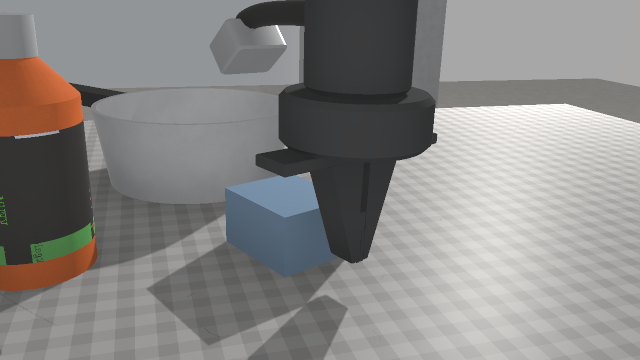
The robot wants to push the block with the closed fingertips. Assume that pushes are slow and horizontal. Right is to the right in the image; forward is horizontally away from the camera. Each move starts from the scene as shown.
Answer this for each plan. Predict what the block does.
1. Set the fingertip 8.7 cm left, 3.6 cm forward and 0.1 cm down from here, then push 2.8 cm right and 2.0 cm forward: It slides, and turns clockwise by about 30° (seen from above).
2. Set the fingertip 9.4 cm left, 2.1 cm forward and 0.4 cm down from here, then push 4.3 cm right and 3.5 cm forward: It slides, and turns clockwise by about 35° (seen from above).
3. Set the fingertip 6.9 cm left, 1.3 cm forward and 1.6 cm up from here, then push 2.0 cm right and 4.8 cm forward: It slides, and turns clockwise by about 35° (seen from above).
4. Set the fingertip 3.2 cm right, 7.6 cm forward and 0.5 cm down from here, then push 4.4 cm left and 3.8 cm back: It slides, and turns clockwise by about 15° (seen from above).
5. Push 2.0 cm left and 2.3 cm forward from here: It slides along with almost no turn.
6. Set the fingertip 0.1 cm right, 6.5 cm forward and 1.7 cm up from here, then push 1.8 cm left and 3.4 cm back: It slides, and turns clockwise by about 25° (seen from above).
